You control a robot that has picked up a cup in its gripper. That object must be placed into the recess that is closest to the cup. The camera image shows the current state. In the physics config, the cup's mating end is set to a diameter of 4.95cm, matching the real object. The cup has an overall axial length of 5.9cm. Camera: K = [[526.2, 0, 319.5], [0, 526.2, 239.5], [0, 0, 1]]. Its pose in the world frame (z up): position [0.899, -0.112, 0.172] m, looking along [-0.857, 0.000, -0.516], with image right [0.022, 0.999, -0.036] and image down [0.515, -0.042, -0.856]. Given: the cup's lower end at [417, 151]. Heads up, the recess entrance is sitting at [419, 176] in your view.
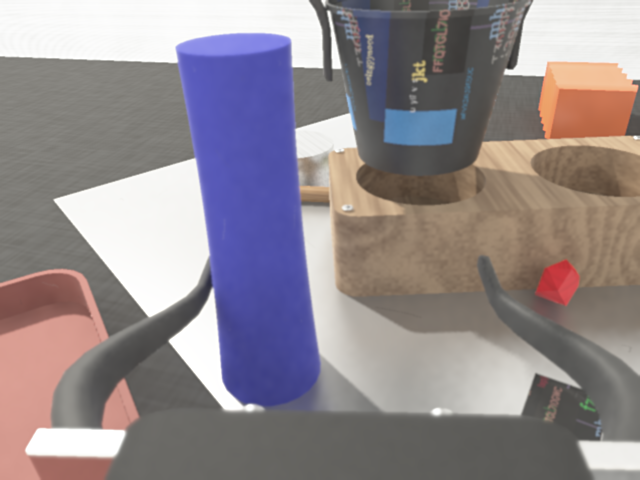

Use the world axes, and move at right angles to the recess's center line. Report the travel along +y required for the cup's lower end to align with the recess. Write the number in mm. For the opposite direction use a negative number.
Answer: +2.2
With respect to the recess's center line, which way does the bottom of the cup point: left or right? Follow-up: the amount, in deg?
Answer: Right, 1 degree
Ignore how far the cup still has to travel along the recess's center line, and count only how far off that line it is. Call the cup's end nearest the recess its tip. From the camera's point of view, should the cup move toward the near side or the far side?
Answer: Toward the far side.
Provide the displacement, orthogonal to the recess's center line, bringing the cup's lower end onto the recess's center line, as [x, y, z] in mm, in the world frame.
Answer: [-2.0, 2.2, 0.0]
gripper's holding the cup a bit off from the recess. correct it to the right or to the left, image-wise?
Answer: to the right
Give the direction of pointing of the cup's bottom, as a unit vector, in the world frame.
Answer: [0.01, 0.01, -1.00]
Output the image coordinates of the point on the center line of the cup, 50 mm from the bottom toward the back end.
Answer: [423, 24]
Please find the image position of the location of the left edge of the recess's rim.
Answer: [356, 173]
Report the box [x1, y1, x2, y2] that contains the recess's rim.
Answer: [355, 152, 485, 205]
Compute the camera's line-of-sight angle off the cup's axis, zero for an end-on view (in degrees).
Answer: 69 degrees
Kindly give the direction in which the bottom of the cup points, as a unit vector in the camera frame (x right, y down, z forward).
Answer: [0.05, 0.86, 0.51]
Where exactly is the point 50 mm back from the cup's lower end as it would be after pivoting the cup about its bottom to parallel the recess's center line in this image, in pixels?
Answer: [425, 24]
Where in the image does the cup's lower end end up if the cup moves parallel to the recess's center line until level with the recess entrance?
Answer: [415, 178]
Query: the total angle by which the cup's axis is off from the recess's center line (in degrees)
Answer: 1 degree
